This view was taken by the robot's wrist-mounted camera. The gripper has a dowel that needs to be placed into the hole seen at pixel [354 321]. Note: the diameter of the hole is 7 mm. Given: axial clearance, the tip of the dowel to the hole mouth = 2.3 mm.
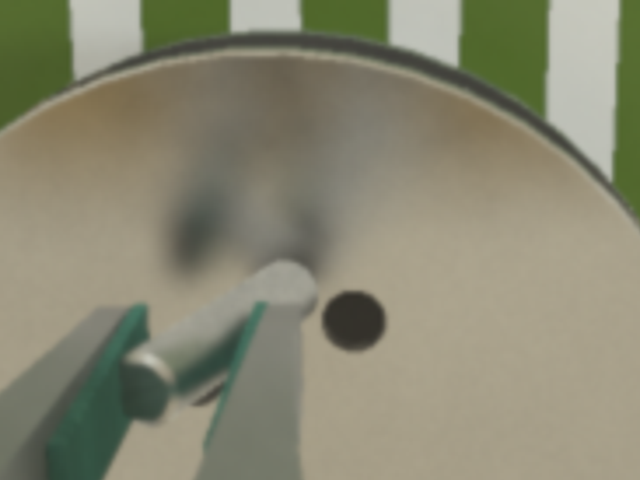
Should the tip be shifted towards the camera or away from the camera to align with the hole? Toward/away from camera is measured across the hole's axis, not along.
Away

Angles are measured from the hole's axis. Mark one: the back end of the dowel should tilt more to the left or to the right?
right
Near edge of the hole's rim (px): (361, 290)
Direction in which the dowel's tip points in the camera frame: [0.34, -0.24, 0.91]
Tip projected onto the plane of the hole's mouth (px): (292, 283)
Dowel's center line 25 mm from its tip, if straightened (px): (264, 379)
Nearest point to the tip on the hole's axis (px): (352, 328)
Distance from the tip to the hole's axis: 8 mm
